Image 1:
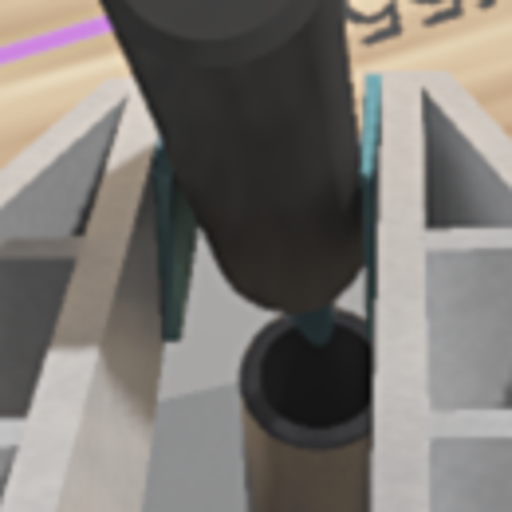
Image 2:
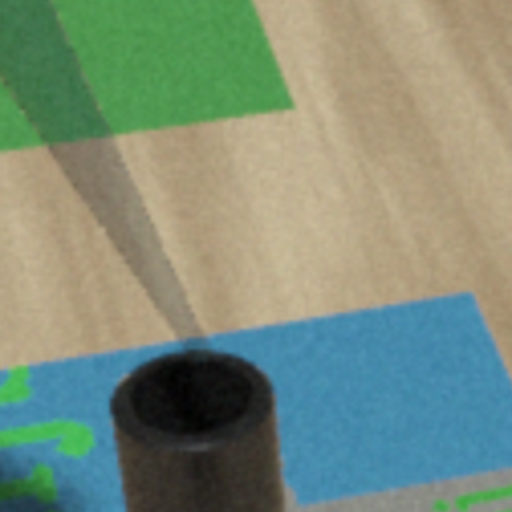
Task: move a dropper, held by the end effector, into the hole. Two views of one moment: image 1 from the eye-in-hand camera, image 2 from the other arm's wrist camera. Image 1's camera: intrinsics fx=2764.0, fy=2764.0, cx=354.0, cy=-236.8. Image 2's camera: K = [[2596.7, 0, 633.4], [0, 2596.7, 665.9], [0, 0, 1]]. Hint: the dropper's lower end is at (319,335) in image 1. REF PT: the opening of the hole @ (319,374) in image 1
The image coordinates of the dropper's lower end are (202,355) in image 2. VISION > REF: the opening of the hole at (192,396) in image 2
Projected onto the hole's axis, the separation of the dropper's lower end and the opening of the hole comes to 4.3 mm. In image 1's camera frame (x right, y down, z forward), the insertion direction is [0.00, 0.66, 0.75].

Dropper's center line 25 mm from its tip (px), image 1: (306,286)
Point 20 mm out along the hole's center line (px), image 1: (317,250)
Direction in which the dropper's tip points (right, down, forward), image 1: [0.03, 0.34, 0.94]
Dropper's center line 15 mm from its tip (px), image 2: (118,207)
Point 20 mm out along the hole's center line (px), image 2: (167,195)
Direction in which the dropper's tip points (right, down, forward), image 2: [0.34, 0.71, 0.61]
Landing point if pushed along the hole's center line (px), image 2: (207,397)
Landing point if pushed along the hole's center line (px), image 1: (320,360)

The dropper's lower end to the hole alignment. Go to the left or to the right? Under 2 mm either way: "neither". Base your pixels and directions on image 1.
neither

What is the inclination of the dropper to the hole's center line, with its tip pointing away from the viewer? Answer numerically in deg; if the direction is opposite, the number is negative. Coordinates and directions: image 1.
21

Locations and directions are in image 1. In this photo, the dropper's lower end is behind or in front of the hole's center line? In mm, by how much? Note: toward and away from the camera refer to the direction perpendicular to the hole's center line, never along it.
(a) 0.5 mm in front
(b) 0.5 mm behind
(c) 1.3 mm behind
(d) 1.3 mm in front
c

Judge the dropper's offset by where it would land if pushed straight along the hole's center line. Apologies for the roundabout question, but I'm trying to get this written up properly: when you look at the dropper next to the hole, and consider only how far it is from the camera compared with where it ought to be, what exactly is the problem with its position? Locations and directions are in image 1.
It's too far from the camera

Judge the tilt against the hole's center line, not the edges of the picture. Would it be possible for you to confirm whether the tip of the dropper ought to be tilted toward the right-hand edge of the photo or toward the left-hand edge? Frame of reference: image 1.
It ought to be tilted toward the left-hand edge.

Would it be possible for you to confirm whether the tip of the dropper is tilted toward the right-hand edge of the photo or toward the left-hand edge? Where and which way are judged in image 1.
It is tilted toward the right-hand edge.
